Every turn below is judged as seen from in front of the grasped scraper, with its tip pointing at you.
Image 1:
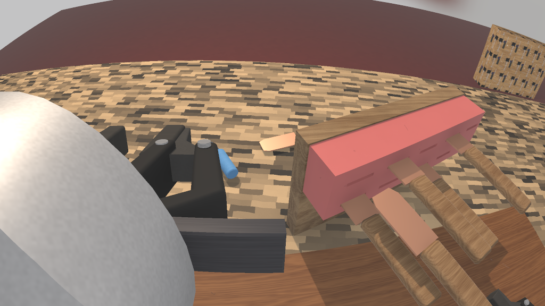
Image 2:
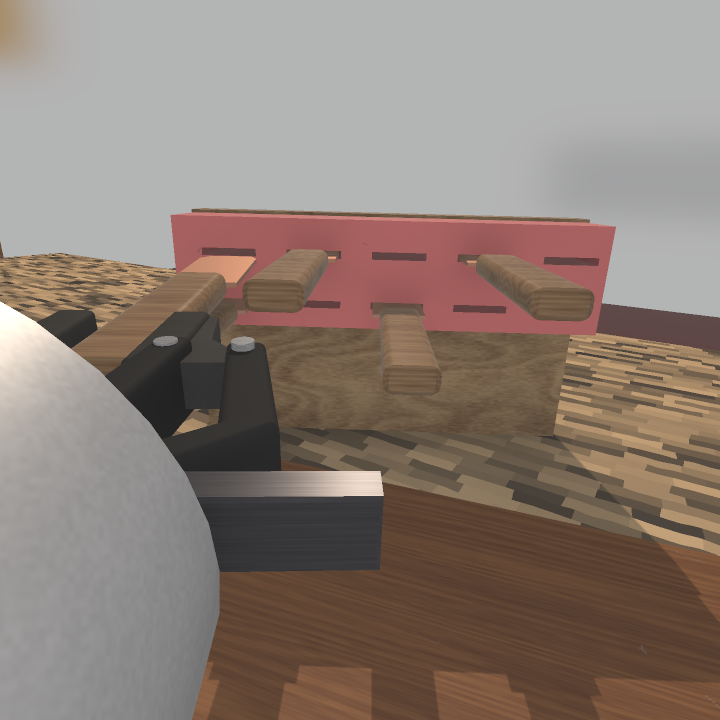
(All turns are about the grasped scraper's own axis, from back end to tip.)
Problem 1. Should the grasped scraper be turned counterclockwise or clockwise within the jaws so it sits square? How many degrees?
0°
